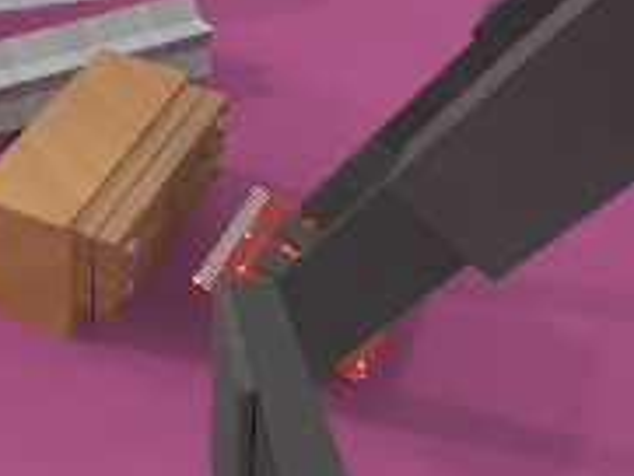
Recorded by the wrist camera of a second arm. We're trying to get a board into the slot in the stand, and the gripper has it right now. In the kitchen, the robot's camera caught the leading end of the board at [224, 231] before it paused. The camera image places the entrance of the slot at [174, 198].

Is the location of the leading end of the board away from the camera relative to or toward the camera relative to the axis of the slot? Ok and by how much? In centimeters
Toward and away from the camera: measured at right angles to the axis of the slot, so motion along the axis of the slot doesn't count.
Can't tell exactly from this view: probably between 0.00 cm and 1.20 cm away. A closer look or another angle would help.
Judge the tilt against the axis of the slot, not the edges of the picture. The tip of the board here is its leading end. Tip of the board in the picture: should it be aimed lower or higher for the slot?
lower
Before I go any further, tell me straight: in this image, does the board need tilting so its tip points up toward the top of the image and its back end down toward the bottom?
No
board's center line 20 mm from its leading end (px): [297, 277]
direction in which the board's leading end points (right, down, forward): [-0.84, -0.53, 0.06]
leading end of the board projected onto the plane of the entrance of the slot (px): [171, 214]
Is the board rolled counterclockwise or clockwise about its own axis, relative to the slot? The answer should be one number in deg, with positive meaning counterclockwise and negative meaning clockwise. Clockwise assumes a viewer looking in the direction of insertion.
-2
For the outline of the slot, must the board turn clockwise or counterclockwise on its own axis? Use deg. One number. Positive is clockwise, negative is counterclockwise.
-2
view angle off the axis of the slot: 73°
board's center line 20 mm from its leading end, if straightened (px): [305, 258]
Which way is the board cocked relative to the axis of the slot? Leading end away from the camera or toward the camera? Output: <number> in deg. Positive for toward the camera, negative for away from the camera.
12
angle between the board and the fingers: 79°
